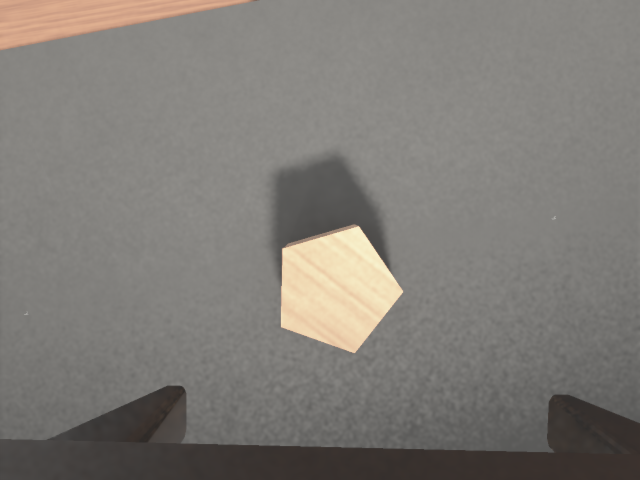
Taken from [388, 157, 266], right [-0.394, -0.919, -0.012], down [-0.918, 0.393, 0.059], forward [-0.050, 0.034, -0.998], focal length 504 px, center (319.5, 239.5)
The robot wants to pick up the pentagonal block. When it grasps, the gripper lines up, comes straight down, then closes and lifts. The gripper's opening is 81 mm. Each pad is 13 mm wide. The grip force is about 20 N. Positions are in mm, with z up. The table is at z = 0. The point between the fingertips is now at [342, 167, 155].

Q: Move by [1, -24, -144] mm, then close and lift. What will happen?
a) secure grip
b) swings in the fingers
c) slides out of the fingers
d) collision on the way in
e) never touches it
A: d
